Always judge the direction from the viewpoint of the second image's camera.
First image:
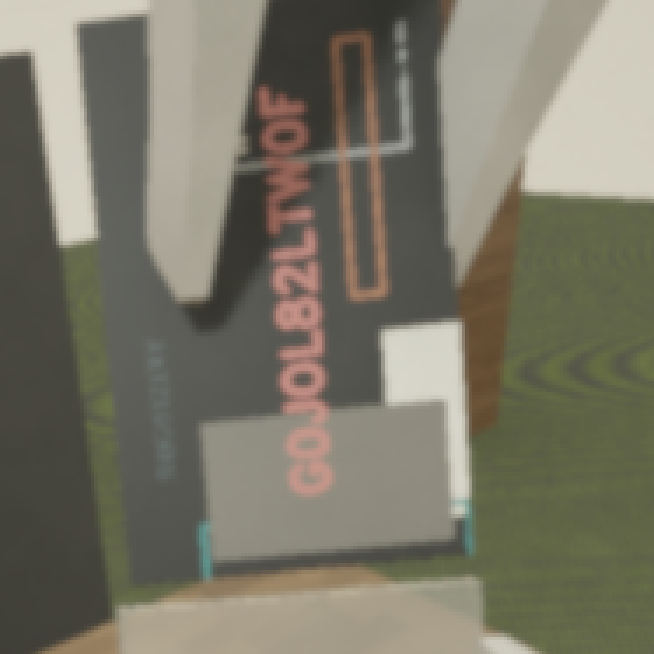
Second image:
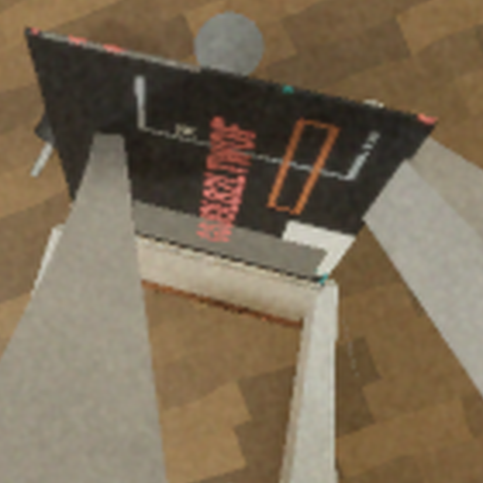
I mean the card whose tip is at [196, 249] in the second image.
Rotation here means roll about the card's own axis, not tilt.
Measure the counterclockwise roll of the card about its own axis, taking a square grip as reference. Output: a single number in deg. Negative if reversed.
-21

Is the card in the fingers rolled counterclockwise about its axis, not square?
No
